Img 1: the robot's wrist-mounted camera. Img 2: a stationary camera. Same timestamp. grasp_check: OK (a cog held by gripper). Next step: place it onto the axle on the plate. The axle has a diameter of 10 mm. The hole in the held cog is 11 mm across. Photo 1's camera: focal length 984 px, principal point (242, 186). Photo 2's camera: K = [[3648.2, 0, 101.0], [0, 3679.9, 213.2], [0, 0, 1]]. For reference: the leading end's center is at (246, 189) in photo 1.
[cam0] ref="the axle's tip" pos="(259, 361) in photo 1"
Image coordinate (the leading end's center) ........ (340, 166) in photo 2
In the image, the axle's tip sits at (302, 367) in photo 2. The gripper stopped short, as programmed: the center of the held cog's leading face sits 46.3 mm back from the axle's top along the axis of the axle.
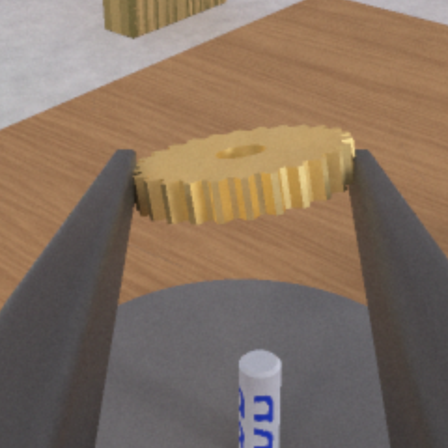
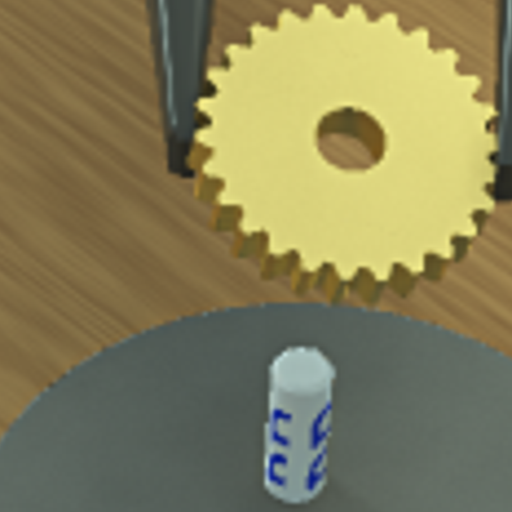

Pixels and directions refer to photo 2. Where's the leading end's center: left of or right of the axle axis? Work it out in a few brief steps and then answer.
Leading end at (340, 166), axle at (302, 367)
Gap along the axis ≈ 46.3 mm
Pushed straight on, it lands at (322, 370)
Its miss has a component of 20.2 px right
Scale that way ≈ 6.2 px/mm
Offset = 20.2 / 6.2 = 3.3 mm
Answer: Right
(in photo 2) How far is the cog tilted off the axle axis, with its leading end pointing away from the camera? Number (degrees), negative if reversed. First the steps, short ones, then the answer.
Leading end at (340, 166)
10 mm back along its center line: (353, 133)
If it were straight, that would be at (344, 118)
The difference has a component of 12.1 px closer to the camera
At about 4.67 px/mm, that's 12.1 / 4.67 = 2.6 mm
Its top leans asin(2.6 / 10) = 15° that way, so its leading end points farther from the camera
Answer: 15
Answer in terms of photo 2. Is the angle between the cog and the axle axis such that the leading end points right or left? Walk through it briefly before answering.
Leading end at (340, 166)
10 mm back along its center line: (353, 133)
If it were straight, that would be at (344, 118)
The difference has a component of 10.2 px right
At about 6.67 px/mm, that's 10.2 / 6.67 = 1.5 mm
Its top leans asin(1.5 / 10) = 9° that way, so its leading end points left
Answer: Left
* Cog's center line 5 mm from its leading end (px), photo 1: (242, 166)
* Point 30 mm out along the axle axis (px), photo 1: (261, 254)
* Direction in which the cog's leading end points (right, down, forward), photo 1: [0.15, 0.96, 0.25]
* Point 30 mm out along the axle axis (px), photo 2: (313, 237)
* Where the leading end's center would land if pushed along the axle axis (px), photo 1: (246, 360)
